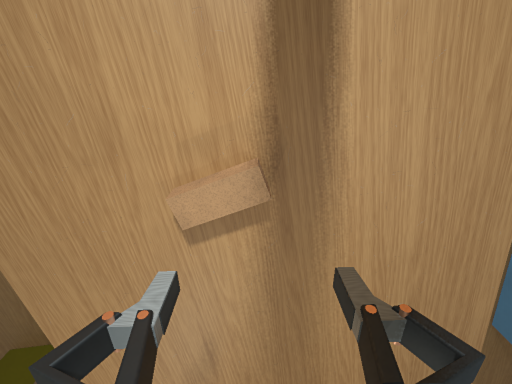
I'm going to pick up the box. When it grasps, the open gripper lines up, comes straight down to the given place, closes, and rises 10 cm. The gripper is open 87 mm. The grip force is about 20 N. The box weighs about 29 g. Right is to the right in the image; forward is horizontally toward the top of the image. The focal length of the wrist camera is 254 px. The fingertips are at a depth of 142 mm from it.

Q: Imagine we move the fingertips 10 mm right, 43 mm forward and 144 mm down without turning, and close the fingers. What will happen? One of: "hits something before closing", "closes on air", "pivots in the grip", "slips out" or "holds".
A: closes on air

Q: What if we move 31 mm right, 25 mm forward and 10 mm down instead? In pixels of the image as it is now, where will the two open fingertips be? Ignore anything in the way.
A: (234, 232) and (388, 228)

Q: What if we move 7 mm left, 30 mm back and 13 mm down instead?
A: (179, 302) and (311, 299)

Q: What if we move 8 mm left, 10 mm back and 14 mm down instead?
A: (174, 277) and (312, 274)

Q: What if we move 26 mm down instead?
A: (189, 252) and (322, 249)

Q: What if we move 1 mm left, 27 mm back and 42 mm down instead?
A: (196, 269) and (312, 266)

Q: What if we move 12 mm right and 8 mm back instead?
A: (201, 290) and (353, 287)

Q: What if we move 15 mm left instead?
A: (152, 280) and (307, 277)
